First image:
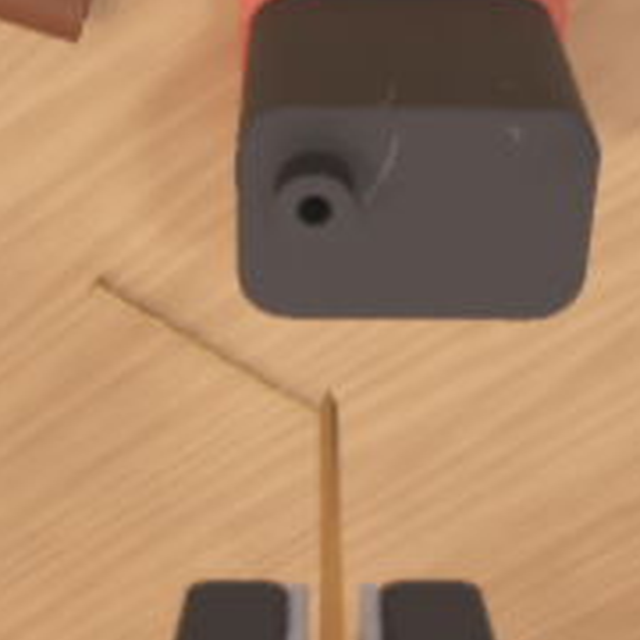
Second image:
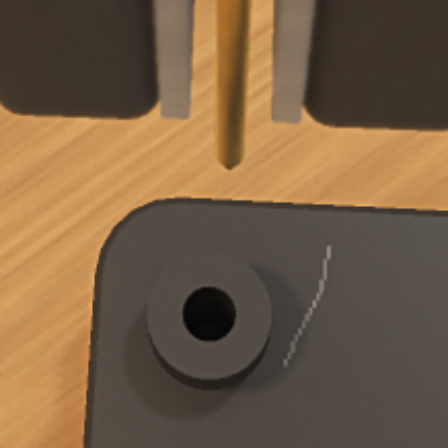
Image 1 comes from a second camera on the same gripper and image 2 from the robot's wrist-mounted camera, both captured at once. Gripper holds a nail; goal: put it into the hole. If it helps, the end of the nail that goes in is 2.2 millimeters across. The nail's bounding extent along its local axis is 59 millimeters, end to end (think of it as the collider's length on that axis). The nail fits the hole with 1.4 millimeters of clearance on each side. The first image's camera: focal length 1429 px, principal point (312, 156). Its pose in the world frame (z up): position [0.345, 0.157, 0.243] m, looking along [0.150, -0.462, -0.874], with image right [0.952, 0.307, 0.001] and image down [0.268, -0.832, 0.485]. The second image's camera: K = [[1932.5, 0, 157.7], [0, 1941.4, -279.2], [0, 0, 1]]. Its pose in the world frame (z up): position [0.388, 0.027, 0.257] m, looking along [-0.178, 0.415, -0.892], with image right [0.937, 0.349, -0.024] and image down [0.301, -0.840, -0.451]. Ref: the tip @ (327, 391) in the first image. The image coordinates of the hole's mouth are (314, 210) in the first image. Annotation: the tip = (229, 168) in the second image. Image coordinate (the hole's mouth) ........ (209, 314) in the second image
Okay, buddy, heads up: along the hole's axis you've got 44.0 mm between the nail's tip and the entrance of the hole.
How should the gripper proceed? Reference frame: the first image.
Tilt the nail's back end 6° away from the viewer, pivoting on its tip. Shift the nail 1.5 mm to the left and 2.8 mm away from the viewer. Then slide it straight in.
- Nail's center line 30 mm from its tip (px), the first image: (331, 566)
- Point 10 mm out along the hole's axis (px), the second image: (209, 293)
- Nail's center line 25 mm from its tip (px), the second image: (233, 32)
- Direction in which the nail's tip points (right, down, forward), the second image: [0.02, 0.54, 0.84]
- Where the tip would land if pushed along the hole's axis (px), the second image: (225, 283)
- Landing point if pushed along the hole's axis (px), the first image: (324, 193)
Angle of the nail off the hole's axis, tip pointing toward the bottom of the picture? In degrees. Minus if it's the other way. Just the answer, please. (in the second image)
6
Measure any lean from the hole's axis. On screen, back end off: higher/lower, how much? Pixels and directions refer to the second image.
Higher, 6°
